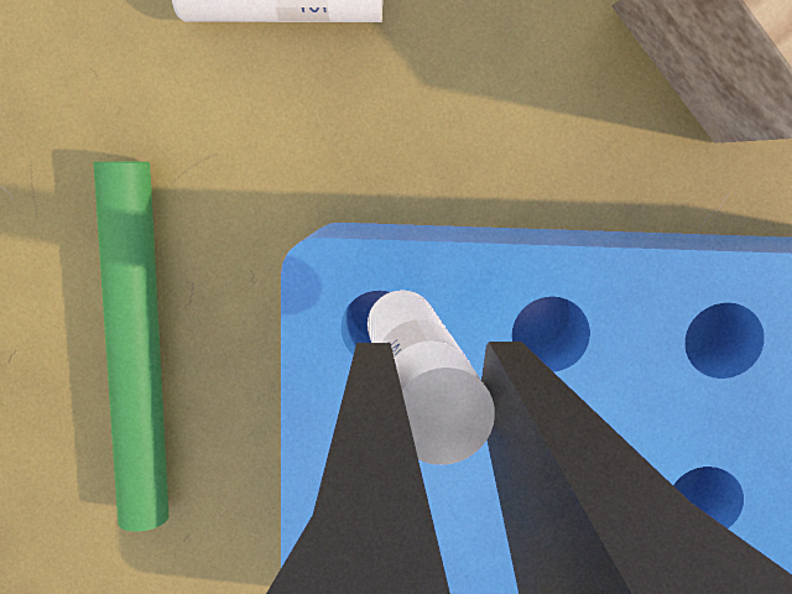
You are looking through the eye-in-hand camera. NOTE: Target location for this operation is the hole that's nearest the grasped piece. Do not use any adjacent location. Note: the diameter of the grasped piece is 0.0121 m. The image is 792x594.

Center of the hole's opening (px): (379, 328)
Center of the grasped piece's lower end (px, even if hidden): (401, 322)
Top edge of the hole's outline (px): (379, 290)
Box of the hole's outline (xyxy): [341, 290, 417, 365]
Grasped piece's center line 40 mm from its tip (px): (435, 398)
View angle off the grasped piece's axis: 15°
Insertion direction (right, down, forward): [0.03, -0.18, 0.98]
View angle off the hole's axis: 13°
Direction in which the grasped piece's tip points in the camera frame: [-0.10, -0.21, 0.97]
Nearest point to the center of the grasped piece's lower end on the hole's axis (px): (374, 348)
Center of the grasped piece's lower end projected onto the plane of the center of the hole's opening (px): (403, 304)
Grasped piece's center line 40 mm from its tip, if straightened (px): (392, 392)
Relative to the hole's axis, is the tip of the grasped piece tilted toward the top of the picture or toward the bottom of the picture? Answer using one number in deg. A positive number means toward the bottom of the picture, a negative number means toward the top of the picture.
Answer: -1
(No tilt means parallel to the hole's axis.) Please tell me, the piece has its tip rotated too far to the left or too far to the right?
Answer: Too far to the left.
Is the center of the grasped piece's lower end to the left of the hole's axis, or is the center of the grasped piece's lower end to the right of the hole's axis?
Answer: Right
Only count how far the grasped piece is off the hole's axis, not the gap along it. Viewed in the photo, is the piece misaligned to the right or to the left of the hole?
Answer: Right
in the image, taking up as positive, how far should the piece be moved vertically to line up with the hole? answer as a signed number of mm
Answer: -5 mm
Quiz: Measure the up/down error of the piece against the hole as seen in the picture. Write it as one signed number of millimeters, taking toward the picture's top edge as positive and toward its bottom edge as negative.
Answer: +5 mm
